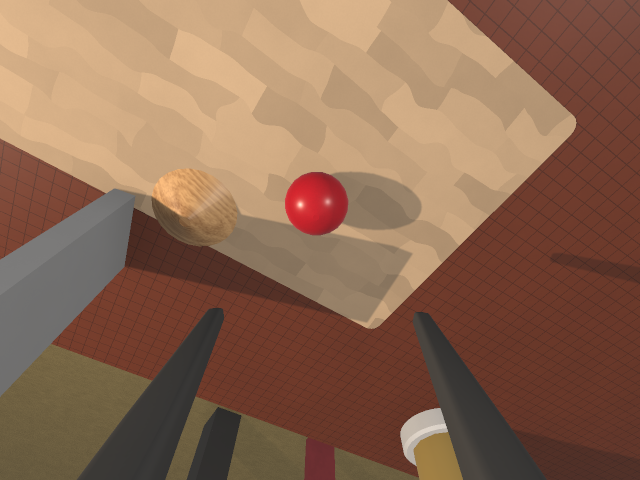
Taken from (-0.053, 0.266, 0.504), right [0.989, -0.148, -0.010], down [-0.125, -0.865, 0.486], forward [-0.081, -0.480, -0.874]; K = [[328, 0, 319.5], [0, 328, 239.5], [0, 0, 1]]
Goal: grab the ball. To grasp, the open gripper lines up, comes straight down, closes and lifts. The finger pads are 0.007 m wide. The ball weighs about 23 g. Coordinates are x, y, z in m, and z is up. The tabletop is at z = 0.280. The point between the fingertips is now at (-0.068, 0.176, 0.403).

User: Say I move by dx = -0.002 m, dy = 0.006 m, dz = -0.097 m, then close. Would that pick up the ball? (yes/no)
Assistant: yes

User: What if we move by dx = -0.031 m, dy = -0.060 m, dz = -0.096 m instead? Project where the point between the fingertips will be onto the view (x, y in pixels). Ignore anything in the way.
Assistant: (291, 291)

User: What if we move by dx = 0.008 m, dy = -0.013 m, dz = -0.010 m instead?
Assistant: (339, 320)

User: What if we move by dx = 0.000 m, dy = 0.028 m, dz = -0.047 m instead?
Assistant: (311, 206)

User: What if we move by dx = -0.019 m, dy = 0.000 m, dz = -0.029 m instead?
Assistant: (281, 278)
